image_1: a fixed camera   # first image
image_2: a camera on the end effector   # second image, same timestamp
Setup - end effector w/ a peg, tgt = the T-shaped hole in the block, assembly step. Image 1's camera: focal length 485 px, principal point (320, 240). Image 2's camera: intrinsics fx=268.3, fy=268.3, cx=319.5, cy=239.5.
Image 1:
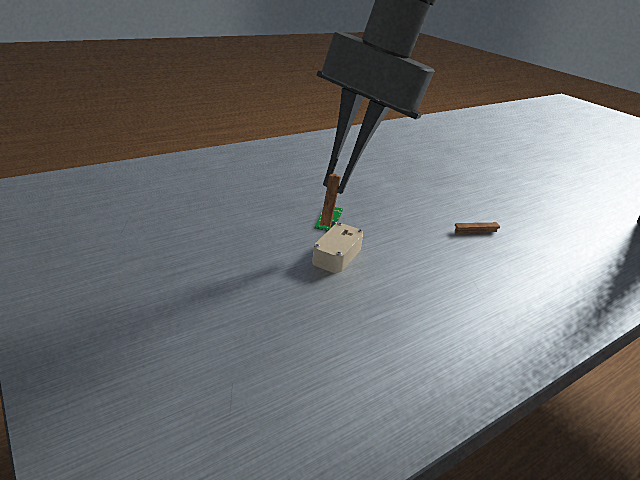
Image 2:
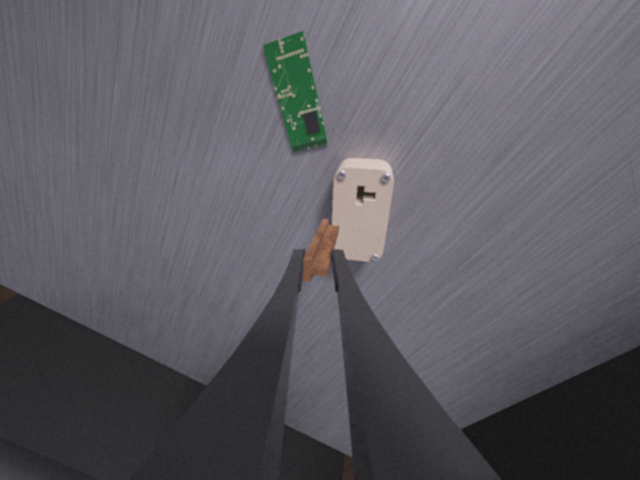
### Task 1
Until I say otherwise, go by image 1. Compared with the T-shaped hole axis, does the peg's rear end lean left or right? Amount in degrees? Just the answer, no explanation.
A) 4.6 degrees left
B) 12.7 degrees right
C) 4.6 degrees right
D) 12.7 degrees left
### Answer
C

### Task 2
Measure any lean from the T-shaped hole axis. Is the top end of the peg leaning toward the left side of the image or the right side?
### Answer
Right side

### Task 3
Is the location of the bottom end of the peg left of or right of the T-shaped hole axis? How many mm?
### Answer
left, 27 mm

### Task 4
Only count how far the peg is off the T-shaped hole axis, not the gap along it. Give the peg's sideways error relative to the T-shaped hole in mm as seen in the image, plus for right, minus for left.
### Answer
-27 mm

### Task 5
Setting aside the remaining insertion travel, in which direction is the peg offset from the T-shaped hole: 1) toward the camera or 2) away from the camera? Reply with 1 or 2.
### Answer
1

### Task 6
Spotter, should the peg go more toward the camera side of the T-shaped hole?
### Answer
No

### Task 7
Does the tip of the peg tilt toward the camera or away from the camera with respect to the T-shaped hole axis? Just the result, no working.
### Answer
toward

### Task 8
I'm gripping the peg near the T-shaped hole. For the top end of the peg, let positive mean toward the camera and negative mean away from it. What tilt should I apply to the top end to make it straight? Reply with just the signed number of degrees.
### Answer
7.0
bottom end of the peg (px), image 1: (326, 225)
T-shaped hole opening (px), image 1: (347, 233)
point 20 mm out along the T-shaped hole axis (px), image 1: (348, 219)
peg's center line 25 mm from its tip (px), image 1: (329, 206)
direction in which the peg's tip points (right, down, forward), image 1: [-0.17, 0.89, 0.43]
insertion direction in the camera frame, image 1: [-0.08, 0.84, 0.53]
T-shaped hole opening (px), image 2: (365, 195)
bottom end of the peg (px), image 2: (331, 227)
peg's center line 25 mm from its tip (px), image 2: (326, 241)
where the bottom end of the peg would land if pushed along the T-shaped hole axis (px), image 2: (333, 218)
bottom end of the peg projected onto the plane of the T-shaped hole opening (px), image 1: (325, 234)
